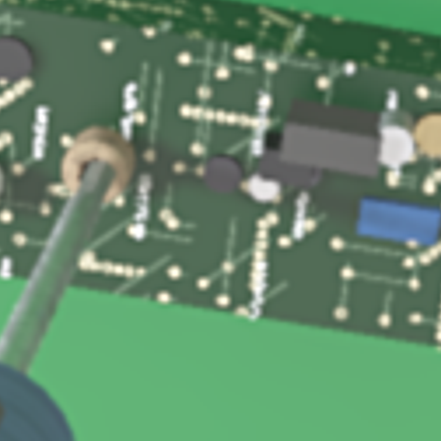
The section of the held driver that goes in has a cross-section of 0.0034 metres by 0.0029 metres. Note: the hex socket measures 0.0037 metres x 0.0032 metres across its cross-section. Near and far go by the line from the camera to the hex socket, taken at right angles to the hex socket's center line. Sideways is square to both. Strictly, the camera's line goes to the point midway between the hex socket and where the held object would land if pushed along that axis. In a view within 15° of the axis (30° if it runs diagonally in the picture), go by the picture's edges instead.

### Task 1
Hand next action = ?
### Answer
Turn the held driver 17° counterclockwise, as seen from its tail end. Move the held driver 1 mm left and 1 mm away from the camera. Then guide it straight in.
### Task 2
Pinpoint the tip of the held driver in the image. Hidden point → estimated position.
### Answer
[101, 172]
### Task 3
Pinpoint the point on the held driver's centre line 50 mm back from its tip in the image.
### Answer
[4, 376]
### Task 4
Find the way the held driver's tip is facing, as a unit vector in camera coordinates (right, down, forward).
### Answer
[0.00, -0.43, 0.90]
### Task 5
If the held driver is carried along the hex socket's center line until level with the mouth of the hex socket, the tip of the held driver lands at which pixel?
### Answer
[103, 169]
